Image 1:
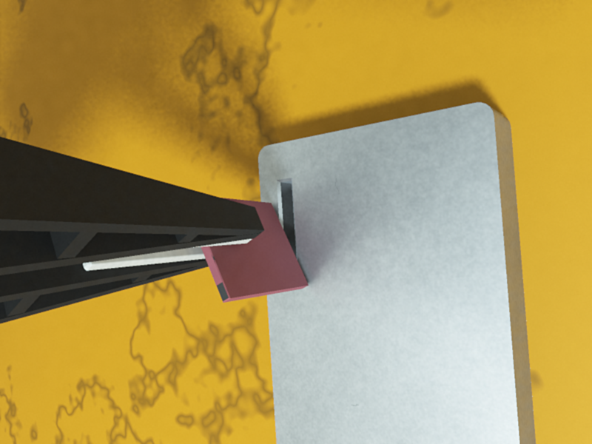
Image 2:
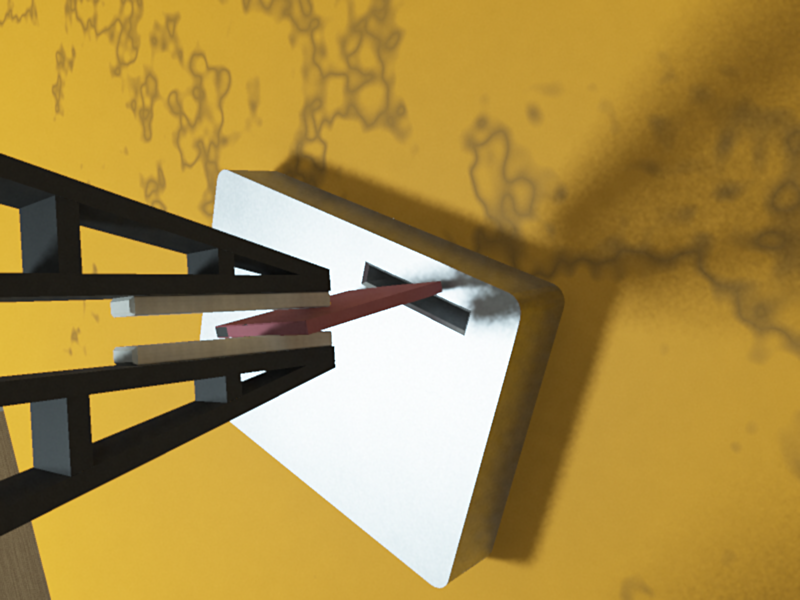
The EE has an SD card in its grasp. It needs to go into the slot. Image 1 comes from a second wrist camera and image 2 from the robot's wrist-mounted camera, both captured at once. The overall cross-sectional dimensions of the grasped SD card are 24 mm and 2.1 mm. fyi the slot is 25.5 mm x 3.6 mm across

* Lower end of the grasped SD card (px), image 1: x=286, y=244
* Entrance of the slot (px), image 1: x=287, y=230
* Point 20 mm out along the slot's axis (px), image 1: x=236, y=232
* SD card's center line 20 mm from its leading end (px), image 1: x=240, y=246
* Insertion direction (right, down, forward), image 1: [0.58, -0.02, 0.82]
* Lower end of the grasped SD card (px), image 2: x=393, y=290
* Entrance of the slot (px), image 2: x=412, y=296
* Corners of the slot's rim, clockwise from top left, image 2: x=366, y=264, x=467, y=312, x=462, y=331, x=363, y=282
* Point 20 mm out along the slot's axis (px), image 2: x=333, y=310
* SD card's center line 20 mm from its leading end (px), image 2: x=314, y=313
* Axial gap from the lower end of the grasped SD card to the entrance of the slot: 1.0 mm
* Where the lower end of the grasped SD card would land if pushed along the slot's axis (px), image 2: x=397, y=290
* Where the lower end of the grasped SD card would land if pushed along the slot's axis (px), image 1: x=289, y=244

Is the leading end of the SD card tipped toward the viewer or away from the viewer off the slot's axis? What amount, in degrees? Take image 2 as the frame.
1 degree toward

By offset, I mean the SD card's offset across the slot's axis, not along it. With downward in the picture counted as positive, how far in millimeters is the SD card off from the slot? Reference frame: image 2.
-1.6 mm

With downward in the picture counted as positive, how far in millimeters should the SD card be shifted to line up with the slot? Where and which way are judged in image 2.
+1.6 mm

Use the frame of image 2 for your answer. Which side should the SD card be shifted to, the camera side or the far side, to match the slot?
The camera side, 3.5 mm.

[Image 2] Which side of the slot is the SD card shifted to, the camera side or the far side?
The far side, 3.5 mm.

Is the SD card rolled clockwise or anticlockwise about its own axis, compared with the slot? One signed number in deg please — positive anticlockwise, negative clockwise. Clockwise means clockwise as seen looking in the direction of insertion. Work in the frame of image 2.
25

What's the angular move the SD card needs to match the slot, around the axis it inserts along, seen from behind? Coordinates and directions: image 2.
25 degrees clockwise

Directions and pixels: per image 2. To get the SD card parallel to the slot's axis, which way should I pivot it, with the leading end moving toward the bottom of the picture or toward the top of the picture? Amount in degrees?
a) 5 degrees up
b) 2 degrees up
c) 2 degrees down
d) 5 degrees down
d

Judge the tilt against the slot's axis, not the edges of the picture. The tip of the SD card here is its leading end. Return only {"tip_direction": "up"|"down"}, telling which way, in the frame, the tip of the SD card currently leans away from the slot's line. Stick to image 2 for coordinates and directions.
{"tip_direction": "up"}
